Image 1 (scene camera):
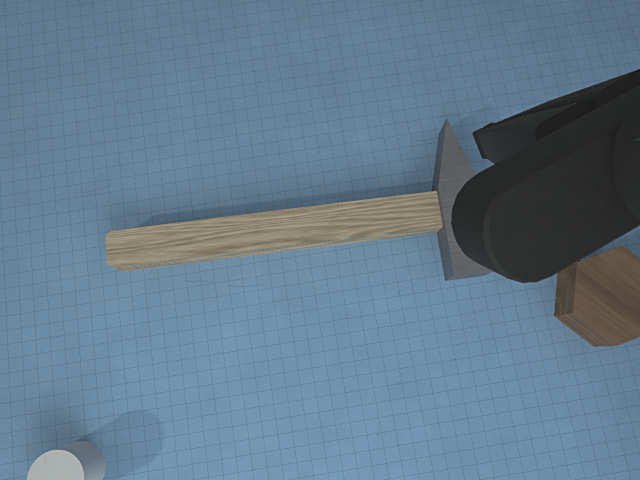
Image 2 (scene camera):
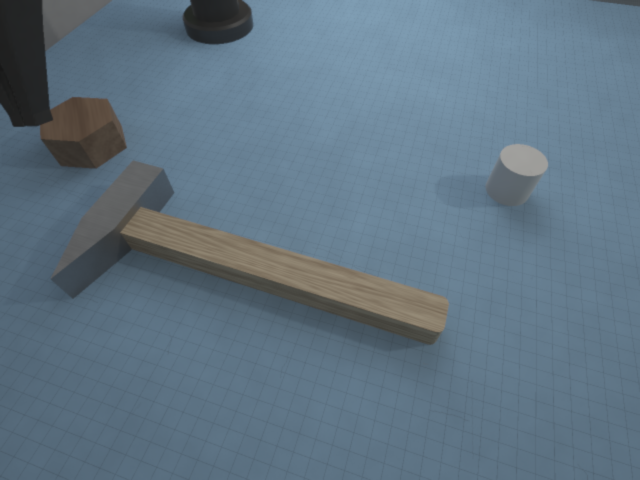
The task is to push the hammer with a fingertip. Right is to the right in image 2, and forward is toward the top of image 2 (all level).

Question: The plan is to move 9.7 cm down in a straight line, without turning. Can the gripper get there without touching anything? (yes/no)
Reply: no
